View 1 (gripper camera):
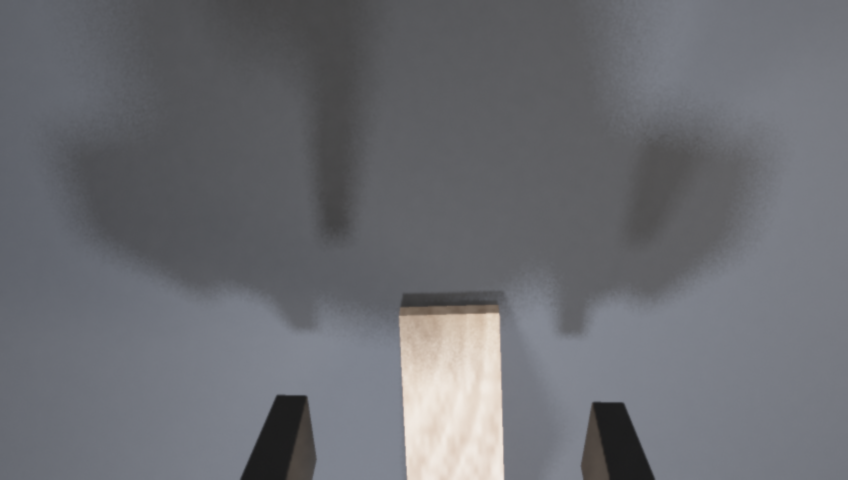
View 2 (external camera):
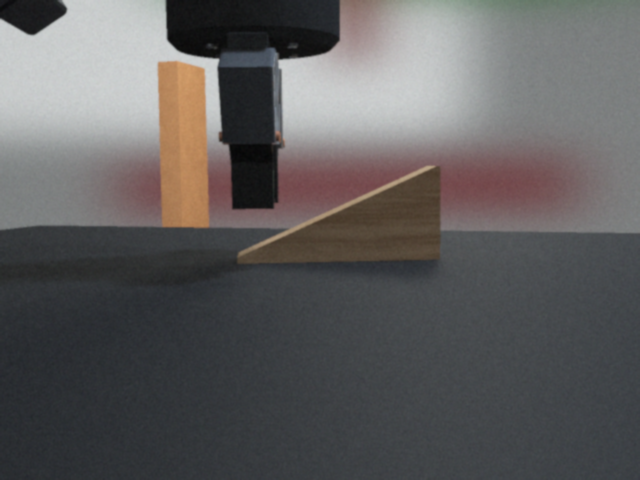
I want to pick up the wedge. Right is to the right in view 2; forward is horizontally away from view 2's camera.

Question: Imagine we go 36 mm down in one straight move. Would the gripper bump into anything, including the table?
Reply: Yes
